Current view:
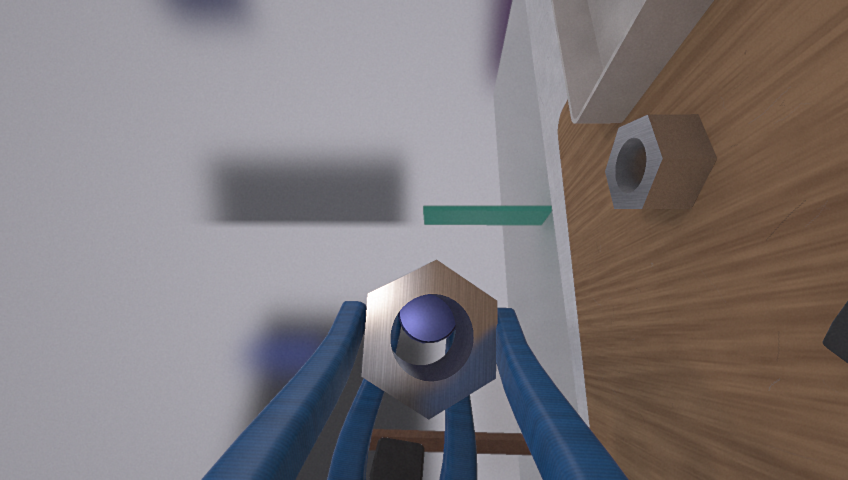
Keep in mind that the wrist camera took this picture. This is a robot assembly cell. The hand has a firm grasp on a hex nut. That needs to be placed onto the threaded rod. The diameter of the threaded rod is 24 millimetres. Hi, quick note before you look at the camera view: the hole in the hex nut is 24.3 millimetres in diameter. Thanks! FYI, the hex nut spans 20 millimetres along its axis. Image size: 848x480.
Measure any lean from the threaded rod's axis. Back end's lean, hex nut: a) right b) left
a

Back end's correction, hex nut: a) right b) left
b

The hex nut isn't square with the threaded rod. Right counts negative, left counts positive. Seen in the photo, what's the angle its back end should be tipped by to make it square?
7.1°

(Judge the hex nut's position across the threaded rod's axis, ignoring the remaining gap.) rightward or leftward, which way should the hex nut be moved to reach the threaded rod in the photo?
rightward

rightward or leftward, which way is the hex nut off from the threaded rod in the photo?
leftward

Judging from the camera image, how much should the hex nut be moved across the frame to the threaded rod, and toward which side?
3.0 mm toward the right

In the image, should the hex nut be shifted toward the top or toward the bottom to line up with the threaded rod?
Toward the top

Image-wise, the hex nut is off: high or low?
Low

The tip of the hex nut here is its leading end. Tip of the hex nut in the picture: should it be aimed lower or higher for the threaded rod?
lower
